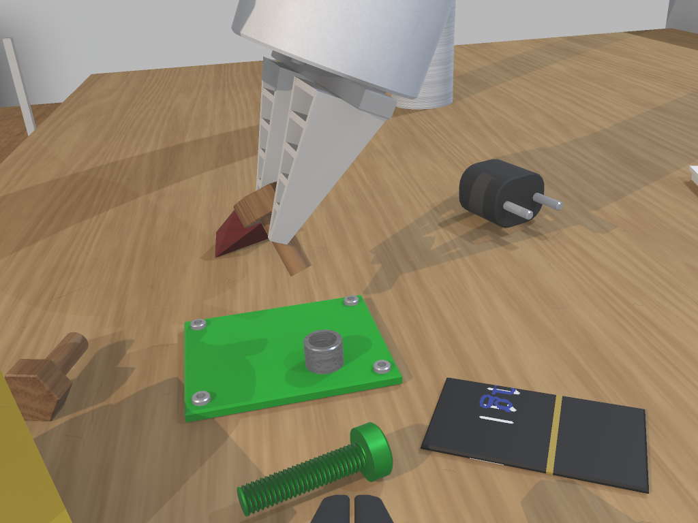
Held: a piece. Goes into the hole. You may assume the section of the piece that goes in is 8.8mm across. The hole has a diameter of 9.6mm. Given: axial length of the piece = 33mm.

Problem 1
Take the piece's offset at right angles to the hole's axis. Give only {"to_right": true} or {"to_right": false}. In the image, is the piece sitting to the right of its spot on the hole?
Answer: {"to_right": false}

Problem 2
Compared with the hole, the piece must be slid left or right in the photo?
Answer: Right

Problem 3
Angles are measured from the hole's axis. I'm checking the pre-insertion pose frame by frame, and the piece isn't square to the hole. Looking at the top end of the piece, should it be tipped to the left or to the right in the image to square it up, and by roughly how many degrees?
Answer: To the right, about 24°

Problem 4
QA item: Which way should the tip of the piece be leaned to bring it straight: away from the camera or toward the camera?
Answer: The tip should be leaned 25° away from the camera.

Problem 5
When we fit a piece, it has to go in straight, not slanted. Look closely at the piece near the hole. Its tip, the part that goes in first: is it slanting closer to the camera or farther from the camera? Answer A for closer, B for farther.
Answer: A

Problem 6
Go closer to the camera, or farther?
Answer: Closer.

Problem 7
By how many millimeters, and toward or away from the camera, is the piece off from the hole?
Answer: 28.8 mm away from the camera.
